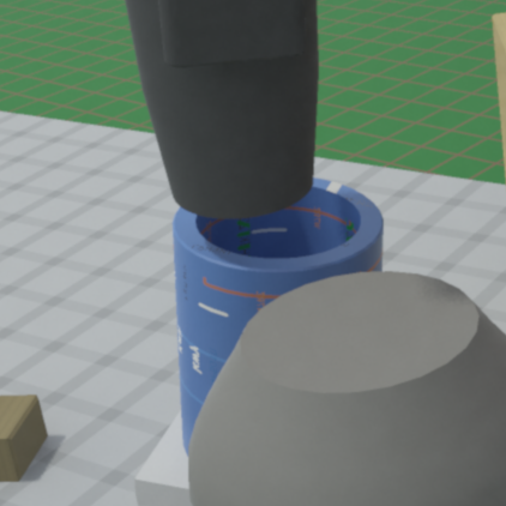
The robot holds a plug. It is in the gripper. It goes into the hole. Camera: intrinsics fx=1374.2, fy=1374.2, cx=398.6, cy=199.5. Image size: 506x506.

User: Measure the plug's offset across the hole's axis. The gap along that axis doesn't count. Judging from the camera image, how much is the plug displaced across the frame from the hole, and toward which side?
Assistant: 6.8 mm toward the left
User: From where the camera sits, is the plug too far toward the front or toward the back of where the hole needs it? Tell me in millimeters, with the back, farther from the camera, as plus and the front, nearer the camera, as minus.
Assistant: -6.1 mm
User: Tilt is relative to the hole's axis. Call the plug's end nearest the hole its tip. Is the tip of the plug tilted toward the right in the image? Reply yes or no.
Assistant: yes
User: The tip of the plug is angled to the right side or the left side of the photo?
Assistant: It is angled to the right side.
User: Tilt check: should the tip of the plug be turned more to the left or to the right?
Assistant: left
